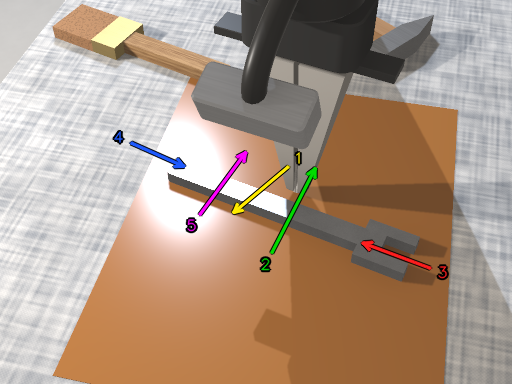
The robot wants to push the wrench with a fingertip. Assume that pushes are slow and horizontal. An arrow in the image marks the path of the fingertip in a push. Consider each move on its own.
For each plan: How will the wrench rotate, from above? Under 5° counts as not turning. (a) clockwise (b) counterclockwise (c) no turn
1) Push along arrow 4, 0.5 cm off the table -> c
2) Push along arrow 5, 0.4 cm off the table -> a
